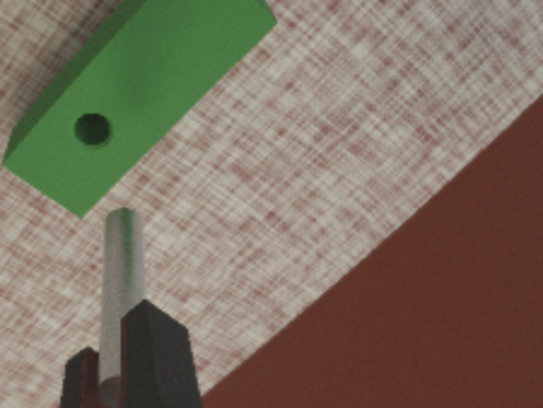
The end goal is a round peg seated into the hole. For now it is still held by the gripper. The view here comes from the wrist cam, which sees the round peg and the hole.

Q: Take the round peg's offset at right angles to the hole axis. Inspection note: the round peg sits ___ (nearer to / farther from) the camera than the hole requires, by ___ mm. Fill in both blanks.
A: Farther from, 7.1 mm
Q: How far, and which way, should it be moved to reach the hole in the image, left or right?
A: 8.6 mm left
